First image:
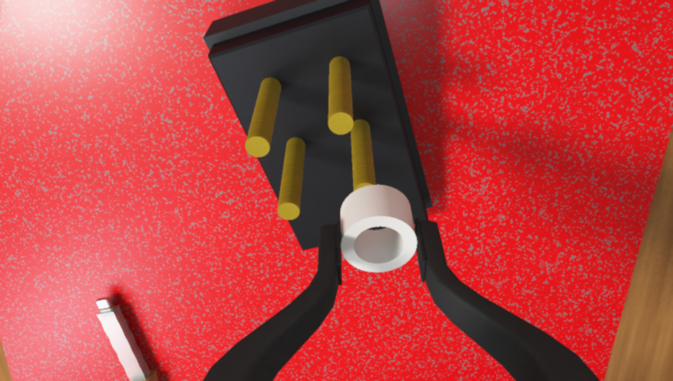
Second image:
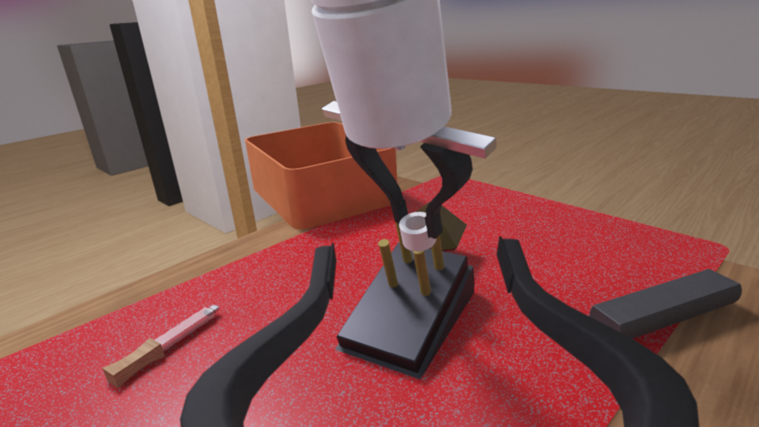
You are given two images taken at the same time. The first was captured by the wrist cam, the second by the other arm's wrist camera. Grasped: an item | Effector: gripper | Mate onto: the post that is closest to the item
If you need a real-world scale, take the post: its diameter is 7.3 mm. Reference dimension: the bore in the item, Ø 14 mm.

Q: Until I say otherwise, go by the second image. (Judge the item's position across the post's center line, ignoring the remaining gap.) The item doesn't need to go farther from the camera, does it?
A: Yes, it does.
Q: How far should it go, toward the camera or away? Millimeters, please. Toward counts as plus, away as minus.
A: -2.0 mm
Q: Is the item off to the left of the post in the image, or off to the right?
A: It's off to the right.
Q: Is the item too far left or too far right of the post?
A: right
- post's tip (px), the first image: (365, 192)
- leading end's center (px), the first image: (375, 212)
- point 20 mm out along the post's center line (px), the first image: (368, 234)
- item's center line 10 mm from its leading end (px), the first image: (377, 234)
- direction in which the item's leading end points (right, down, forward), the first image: [0.00, -0.60, 0.80]
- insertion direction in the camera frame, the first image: [0.00, -0.60, 0.80]
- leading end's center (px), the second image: (419, 240)
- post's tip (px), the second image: (418, 250)
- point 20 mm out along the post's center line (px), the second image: (414, 226)
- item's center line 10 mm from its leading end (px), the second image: (417, 228)
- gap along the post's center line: 9.9 mm
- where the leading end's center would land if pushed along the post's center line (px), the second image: (421, 251)
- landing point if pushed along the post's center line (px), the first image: (373, 192)
